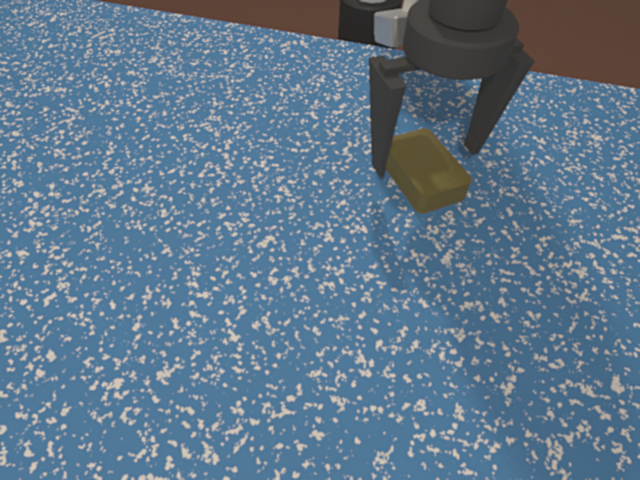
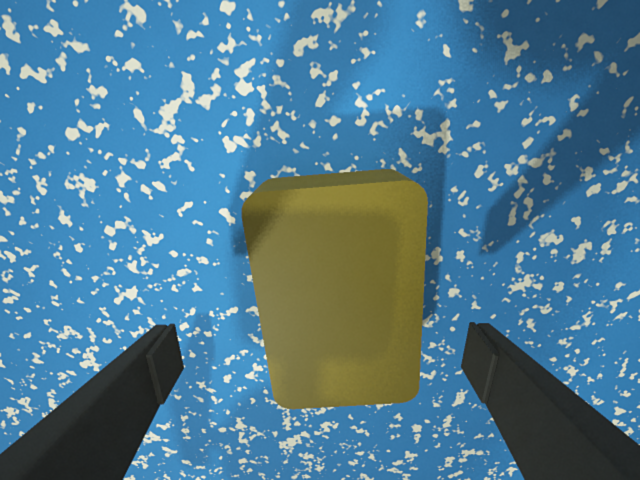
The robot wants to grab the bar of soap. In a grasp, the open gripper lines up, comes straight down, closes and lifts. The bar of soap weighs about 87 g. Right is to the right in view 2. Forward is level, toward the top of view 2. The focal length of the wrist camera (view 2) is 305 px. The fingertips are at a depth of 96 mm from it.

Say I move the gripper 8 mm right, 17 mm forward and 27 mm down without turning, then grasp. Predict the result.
It's held firmly, and lifts cleanly.

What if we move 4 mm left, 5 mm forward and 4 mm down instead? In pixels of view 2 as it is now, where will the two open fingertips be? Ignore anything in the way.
[171, 325] and [448, 323]

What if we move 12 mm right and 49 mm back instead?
[233, 453] and [473, 452]
